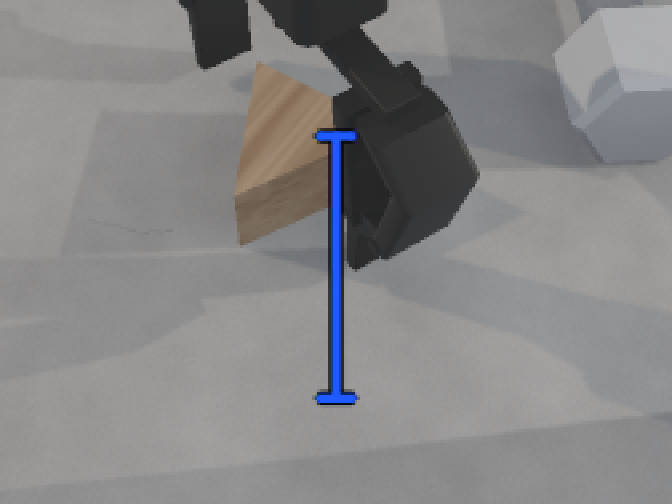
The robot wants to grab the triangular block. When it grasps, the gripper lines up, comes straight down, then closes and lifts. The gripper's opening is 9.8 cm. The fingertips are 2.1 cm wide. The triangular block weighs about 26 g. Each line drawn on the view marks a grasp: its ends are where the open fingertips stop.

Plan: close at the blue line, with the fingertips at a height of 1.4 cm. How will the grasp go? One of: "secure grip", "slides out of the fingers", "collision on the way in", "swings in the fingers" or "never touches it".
collision on the way in
